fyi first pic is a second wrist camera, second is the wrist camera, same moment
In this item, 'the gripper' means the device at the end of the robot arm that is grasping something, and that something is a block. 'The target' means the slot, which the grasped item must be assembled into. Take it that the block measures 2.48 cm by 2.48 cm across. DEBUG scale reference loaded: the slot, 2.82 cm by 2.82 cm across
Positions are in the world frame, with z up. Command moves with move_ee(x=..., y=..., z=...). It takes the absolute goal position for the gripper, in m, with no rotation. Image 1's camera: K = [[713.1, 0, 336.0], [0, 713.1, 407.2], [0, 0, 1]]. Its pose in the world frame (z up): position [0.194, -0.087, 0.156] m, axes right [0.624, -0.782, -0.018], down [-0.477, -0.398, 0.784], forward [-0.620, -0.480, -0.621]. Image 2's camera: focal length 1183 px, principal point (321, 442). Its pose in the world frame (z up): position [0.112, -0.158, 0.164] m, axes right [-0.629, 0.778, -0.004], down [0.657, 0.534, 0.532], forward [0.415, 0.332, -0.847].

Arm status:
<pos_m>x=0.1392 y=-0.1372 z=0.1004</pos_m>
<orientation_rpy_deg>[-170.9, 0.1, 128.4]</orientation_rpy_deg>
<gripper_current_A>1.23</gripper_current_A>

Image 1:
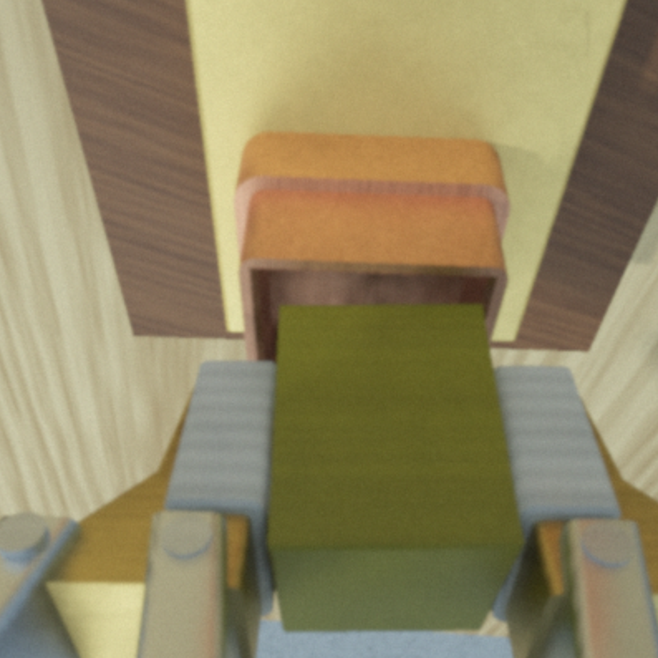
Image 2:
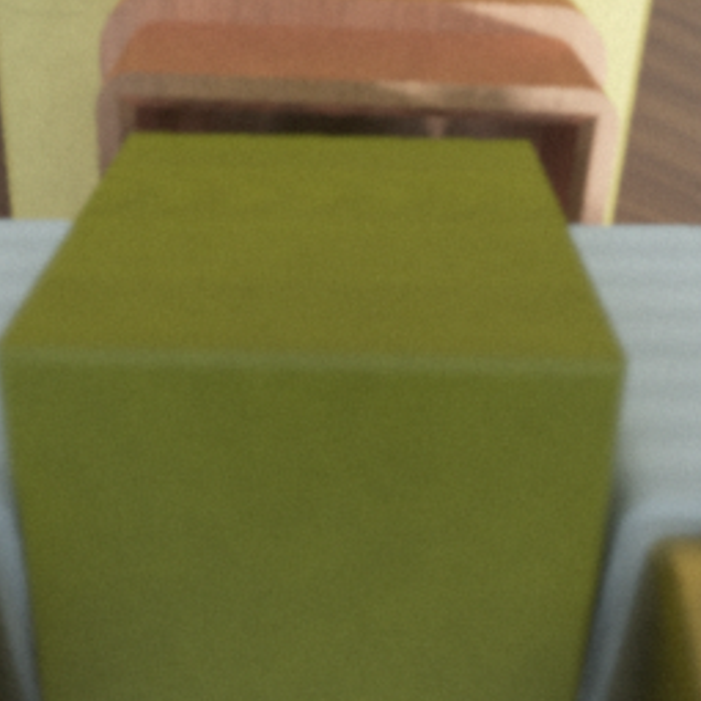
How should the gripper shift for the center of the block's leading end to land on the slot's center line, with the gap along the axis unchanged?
move_ee(x=0.1389, y=-0.1356, z=0.1004)

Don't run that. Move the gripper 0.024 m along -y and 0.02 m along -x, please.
move_ee(x=0.1192, y=-0.1612, z=0.1004)
